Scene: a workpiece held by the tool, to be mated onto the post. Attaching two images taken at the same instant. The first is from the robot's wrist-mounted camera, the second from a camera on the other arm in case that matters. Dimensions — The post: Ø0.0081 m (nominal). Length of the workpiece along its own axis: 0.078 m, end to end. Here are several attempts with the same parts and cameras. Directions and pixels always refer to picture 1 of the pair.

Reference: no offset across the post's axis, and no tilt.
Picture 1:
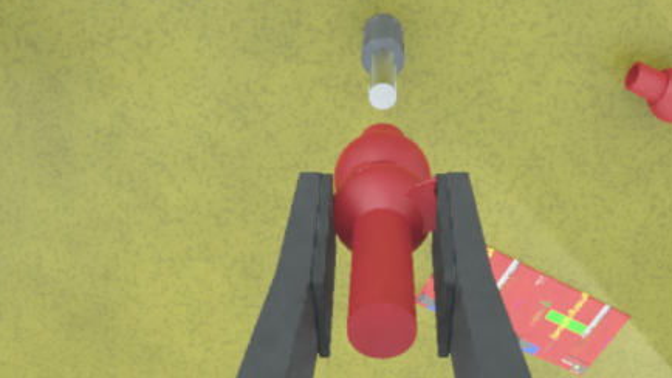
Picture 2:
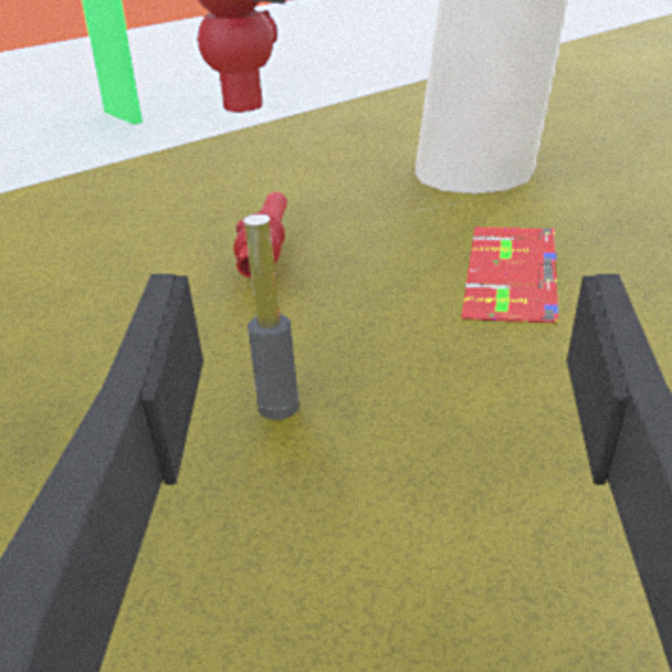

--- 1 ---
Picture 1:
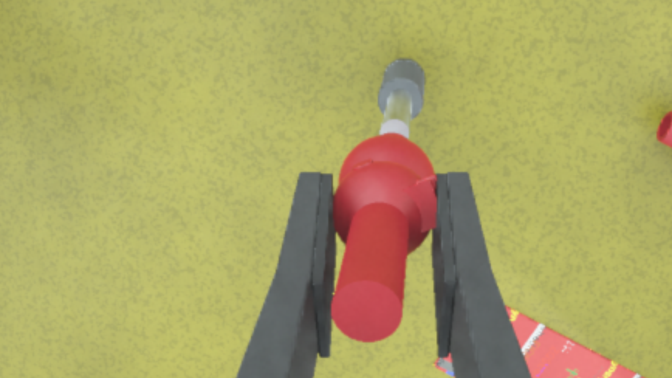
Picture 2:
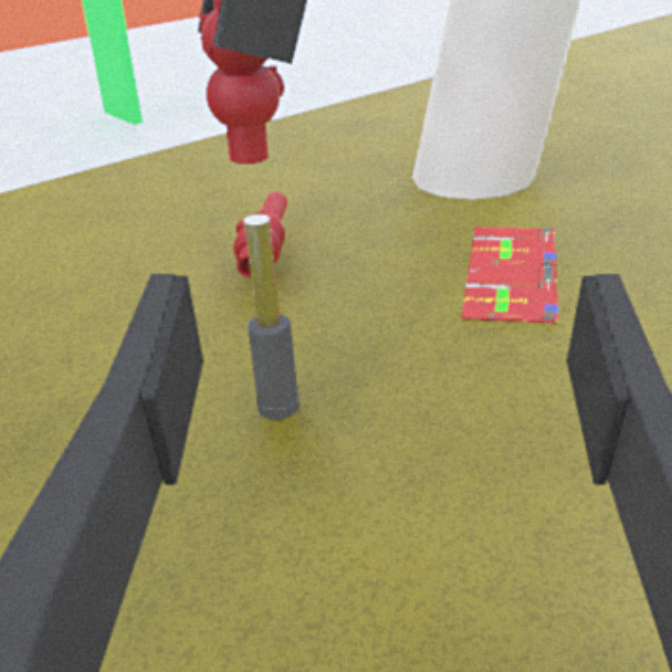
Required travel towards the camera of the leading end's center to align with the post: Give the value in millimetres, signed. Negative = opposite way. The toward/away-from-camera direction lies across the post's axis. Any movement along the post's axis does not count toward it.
-0.1

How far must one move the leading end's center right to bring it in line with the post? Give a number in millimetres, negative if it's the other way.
-0.2

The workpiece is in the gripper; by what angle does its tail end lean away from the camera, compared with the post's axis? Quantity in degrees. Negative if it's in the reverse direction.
+1

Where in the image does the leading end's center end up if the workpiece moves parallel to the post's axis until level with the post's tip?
(395, 132)
